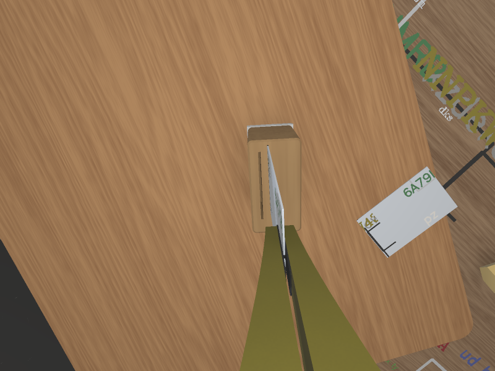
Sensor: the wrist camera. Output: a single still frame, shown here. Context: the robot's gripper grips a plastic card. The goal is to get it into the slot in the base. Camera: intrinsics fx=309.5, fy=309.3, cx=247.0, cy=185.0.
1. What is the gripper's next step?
Tilt the plastic card's back end 6° toward the viewer, pivoting on its tip. Move the plastic card 7 mm to the left and 9 mm away from the viewer. Then slide it straight in.
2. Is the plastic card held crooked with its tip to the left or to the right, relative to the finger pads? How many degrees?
1° left
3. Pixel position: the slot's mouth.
(260, 186)
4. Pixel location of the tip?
(269, 180)
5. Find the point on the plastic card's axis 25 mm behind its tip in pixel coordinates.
(272, 197)
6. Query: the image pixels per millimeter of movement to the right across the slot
1.3
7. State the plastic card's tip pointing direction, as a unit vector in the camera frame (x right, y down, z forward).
[-0.02, -0.44, 0.90]
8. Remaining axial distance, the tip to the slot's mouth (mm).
12 mm
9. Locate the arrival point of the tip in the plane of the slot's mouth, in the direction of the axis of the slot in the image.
(268, 175)
